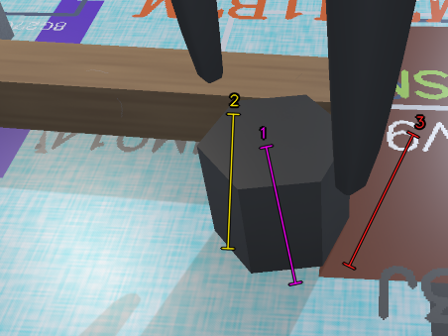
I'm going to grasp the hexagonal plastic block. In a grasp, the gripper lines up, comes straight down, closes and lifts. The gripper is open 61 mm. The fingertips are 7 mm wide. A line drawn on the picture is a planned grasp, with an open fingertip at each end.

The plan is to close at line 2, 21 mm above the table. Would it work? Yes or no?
No
